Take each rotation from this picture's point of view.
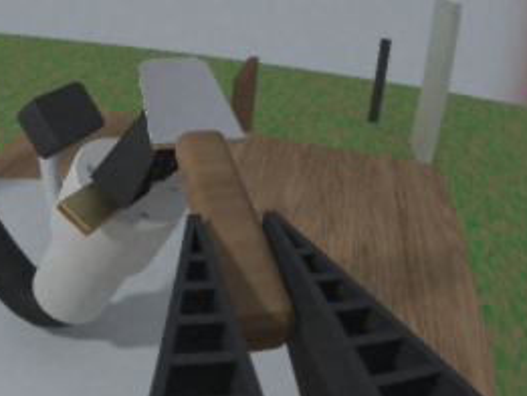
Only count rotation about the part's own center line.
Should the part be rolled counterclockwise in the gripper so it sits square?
No

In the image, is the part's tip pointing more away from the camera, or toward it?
Away
